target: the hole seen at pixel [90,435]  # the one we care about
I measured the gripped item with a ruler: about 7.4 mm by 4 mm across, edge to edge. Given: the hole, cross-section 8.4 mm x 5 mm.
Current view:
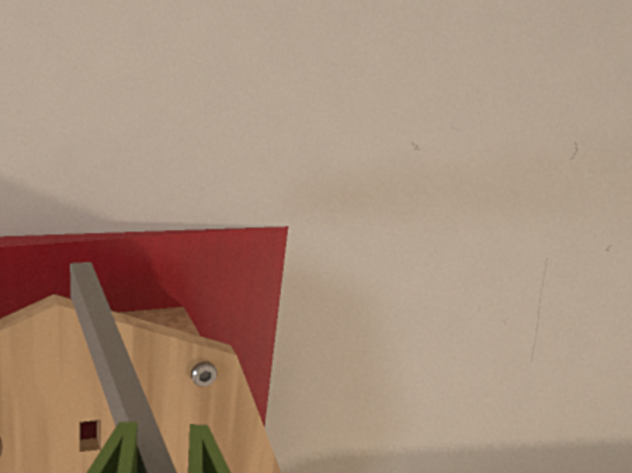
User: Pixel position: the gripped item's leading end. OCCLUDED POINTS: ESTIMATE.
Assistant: [80, 279]
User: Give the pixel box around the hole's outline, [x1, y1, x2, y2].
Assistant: [79, 419, 101, 452]
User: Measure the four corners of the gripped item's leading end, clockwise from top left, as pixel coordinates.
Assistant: [72, 264], [88, 263], [88, 293], [72, 294]
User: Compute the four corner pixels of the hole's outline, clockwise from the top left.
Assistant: [79, 421], [101, 419], [101, 449], [79, 452]
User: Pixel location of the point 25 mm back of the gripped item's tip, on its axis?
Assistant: [103, 340]
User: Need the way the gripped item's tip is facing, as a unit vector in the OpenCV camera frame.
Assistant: [-0.21, -0.52, 0.82]
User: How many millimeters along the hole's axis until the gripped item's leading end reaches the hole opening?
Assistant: 6.4 mm
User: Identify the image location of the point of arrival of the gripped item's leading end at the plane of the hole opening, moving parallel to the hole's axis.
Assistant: [74, 264]
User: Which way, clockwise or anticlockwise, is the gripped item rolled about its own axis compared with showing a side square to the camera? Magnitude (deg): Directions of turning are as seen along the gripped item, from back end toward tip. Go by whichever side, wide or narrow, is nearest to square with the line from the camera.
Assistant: clockwise, 18 degrees
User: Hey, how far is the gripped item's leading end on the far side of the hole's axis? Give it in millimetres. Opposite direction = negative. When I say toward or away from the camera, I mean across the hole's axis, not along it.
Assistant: -41.9
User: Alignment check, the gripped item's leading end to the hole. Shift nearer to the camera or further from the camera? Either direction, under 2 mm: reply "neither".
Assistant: further
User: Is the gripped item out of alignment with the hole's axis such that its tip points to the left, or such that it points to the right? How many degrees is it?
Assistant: right, 1 degree
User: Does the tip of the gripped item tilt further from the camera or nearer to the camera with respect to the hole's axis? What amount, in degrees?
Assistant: further, 1 degree
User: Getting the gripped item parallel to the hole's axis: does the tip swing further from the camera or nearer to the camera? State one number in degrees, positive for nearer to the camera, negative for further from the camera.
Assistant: 1
